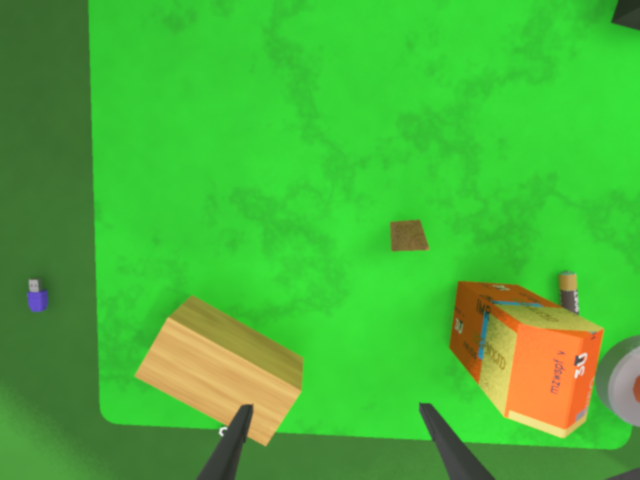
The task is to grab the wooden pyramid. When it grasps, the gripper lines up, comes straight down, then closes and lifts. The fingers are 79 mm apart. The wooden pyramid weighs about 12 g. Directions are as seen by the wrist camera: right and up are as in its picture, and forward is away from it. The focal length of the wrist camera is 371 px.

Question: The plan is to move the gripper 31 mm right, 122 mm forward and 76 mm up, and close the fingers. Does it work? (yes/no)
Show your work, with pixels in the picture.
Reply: Open fingertips: [319, 244] and [417, 244]
Their height above the table: 52 mm
Way in: a finger hits the wooden pyramid at [425, 250].
Answer: no
